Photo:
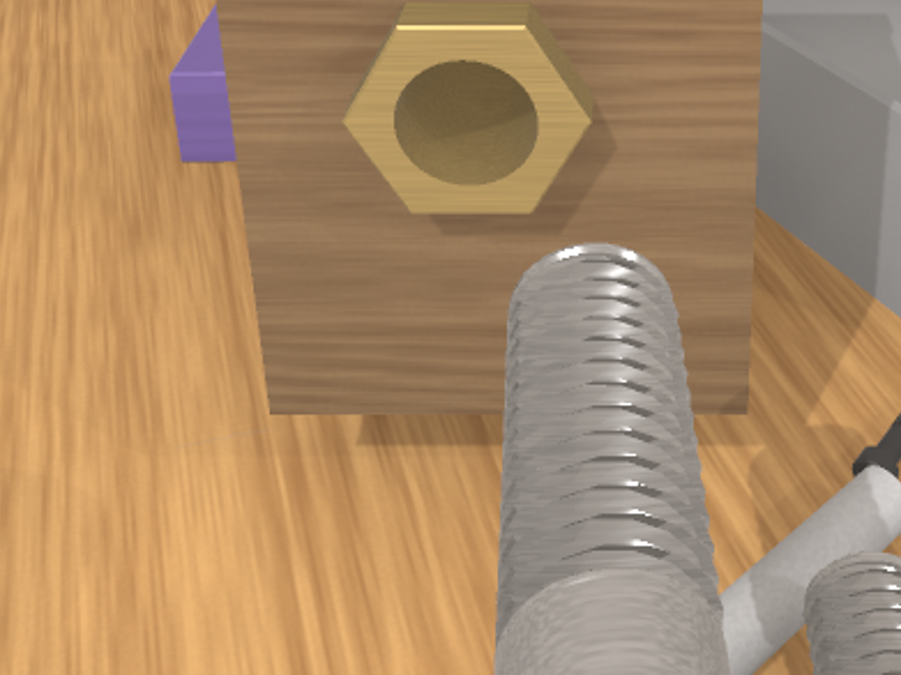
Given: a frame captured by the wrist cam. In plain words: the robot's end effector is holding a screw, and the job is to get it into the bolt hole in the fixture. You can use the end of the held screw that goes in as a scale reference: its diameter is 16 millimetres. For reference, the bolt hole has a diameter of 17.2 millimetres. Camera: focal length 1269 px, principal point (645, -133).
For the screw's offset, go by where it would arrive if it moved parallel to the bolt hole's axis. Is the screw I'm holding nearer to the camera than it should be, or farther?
It's nearer than it should be.
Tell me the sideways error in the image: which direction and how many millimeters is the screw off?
Right, 15.8 mm
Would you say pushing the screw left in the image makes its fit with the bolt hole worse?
No
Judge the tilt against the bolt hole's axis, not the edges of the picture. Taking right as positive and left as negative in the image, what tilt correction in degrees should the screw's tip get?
4°
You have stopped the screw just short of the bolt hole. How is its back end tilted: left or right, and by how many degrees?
Right, 4°
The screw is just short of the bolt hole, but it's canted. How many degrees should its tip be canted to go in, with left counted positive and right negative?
-4°
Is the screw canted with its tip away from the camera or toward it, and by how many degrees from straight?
Tip away from the camera, 2°
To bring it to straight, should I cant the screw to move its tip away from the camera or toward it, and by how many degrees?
Tip toward the camera, 2°
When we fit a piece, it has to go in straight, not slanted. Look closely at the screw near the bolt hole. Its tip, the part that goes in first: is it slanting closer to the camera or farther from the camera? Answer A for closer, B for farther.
B
